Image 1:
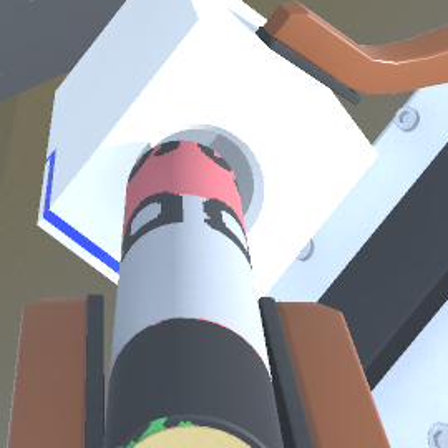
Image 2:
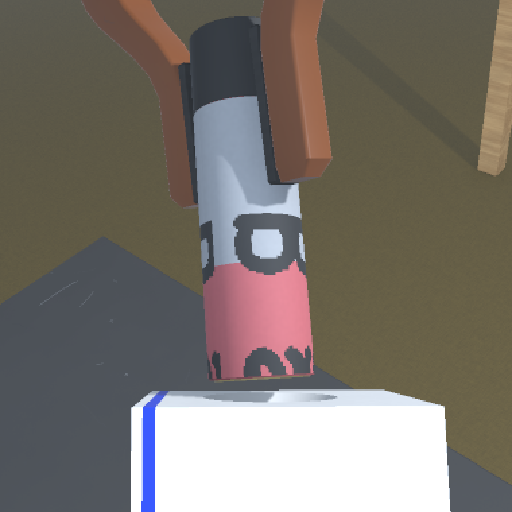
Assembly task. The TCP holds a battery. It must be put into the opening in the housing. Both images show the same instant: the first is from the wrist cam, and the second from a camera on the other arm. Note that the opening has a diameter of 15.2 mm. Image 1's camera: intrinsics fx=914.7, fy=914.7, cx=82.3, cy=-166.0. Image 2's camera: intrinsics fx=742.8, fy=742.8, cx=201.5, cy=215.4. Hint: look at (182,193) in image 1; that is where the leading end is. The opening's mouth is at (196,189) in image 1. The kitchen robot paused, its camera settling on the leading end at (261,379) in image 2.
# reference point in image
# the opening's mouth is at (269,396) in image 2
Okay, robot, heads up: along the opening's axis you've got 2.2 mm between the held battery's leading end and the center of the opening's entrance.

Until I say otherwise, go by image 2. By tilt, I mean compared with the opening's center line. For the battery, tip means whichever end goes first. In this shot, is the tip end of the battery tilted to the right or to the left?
It's tilted to the right.
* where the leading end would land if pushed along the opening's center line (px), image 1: (180,185)
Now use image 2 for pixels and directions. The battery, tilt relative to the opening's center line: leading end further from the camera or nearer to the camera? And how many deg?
nearer, 3°
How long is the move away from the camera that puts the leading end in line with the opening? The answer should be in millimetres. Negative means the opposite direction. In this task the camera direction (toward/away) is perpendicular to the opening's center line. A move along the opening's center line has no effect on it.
-2
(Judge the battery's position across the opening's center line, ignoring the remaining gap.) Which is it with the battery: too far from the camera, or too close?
Too far from the camera, 2 mm.
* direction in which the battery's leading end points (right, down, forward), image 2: [0.06, 0.97, -0.22]
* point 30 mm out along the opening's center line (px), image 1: (229,328)
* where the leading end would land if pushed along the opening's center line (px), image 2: (262,395)
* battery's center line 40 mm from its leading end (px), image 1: (191,414)
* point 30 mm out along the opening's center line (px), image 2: (265,174)
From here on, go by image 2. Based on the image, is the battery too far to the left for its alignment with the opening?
Yes
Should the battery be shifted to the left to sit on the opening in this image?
No
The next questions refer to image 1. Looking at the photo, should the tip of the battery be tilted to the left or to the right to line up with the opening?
To the left.
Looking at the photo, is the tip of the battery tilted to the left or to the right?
To the right.
